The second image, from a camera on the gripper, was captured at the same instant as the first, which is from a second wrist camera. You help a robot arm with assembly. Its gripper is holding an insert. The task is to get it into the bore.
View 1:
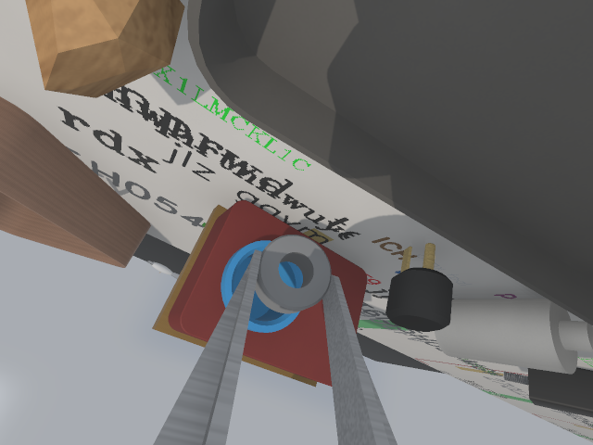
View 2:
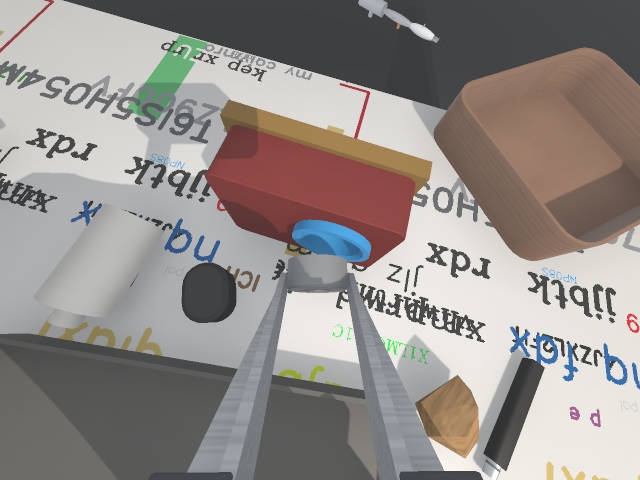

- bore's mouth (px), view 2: (329, 247)
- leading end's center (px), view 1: (287, 277)

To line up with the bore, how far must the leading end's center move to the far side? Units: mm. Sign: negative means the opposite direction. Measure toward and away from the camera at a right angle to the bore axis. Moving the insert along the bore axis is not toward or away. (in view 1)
-6

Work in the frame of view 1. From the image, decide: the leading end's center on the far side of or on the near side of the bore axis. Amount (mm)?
far side, 6 mm
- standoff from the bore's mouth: 9 mm
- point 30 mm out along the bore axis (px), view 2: (314, 298)
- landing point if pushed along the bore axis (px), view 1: (278, 279)
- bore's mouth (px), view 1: (268, 284)
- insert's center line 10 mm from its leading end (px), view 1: (292, 273)
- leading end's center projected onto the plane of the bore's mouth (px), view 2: (321, 247)

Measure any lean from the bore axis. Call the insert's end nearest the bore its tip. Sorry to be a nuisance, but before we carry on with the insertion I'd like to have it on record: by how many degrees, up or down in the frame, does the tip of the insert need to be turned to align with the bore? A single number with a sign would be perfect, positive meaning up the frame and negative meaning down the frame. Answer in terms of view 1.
+9°
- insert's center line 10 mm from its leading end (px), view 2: (317, 278)
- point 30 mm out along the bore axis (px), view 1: (300, 279)
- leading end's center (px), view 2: (317, 261)

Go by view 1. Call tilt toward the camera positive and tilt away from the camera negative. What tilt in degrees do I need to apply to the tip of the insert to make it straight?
+14°
